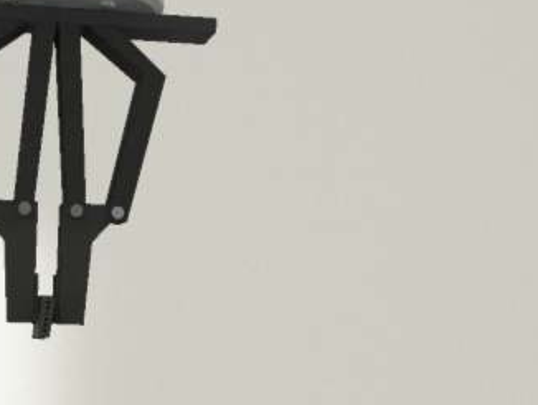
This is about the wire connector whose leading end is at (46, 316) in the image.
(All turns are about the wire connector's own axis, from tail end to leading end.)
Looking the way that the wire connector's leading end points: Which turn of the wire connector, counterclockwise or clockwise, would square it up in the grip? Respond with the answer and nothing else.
clockwise
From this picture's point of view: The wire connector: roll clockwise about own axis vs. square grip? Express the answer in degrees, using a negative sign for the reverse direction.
6
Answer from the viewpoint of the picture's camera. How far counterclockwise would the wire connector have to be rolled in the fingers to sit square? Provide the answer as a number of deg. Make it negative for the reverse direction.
6
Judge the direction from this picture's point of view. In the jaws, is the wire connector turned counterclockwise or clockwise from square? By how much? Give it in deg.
6 degrees clockwise
